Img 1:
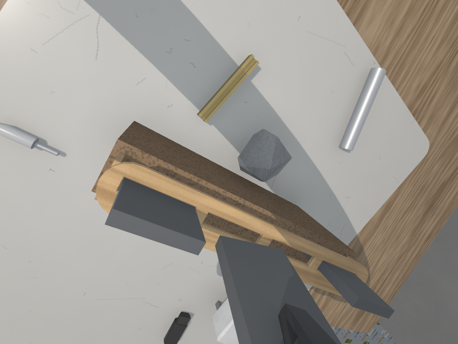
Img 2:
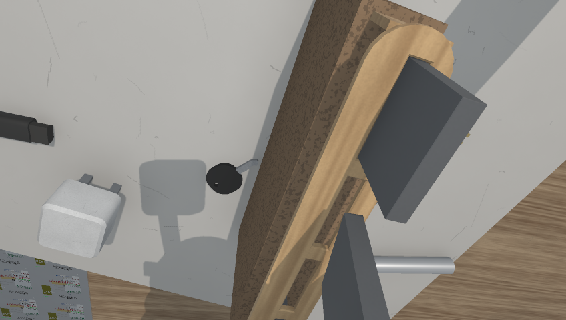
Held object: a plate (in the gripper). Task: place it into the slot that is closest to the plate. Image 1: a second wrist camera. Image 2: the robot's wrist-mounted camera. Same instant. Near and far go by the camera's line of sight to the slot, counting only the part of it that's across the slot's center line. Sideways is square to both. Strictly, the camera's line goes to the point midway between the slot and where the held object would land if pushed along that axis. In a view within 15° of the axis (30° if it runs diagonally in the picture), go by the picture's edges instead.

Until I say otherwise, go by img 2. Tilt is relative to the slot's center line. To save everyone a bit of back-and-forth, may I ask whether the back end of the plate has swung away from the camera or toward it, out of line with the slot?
Toward
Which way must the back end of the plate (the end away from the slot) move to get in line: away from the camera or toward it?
Away from the camera
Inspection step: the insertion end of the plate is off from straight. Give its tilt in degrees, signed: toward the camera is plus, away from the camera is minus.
-4°
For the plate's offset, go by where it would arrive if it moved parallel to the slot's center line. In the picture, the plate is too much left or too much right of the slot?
Too much left
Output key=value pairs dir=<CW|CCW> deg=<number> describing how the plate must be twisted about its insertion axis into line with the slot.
dir=CW deg=9
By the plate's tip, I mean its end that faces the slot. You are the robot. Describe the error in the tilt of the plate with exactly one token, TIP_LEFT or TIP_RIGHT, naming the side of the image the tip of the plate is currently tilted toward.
TIP_RIGHT
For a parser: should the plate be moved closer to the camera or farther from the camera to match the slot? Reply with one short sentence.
It should be moved closer to the camera.
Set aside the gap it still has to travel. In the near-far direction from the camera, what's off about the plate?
It's too far from the camera.
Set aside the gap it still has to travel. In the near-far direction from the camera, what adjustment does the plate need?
Move it nearer the camera.
